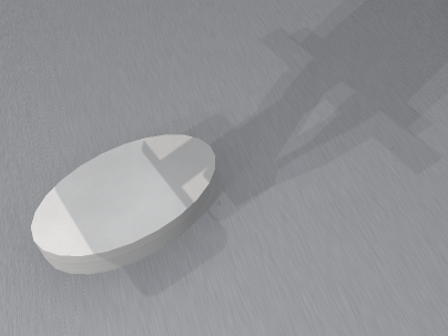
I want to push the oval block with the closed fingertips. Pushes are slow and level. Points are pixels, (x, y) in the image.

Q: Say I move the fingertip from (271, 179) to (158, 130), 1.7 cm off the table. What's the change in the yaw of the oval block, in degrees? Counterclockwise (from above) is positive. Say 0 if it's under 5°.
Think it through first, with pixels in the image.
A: In the image, it goes mostly left.
The center of mass is at (130, 200). Projected to the push's height, it's at (129, 196).
The push's line passes above the center of mass.
Pushing left, above the center of mass, turns it counterclockwise.
Answer: 39
